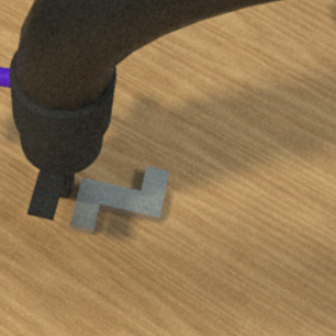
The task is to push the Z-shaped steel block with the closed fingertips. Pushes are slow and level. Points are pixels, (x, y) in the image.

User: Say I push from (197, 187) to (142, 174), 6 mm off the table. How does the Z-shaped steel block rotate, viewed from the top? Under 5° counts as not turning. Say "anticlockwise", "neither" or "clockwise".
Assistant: anticlockwise
